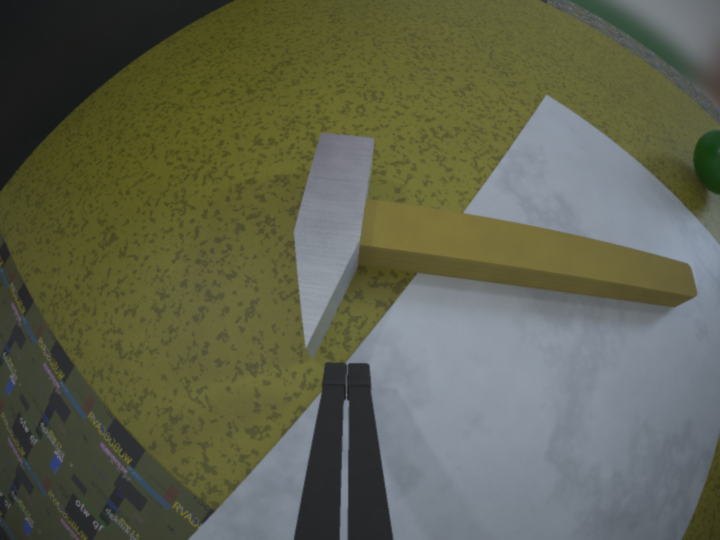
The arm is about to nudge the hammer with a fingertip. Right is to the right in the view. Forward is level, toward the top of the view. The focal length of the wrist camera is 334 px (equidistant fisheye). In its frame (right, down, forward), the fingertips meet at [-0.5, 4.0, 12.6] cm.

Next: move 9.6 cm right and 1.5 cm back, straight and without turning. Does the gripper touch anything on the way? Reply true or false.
false

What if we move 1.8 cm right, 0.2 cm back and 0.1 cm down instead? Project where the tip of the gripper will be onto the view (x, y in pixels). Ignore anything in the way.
[393, 376]
